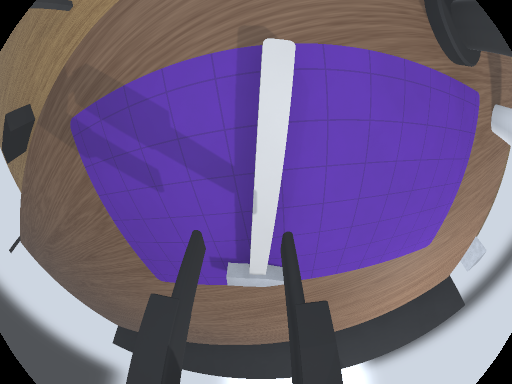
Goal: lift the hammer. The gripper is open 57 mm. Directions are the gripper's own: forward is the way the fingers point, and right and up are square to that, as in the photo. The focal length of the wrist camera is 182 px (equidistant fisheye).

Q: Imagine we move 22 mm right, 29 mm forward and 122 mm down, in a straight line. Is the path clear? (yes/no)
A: no

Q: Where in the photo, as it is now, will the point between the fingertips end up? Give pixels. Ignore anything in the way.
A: (264, 284)

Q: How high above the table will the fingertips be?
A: 11 mm

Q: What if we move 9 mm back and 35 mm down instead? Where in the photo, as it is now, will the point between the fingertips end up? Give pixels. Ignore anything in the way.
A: (243, 275)

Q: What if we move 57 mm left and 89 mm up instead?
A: (137, 122)
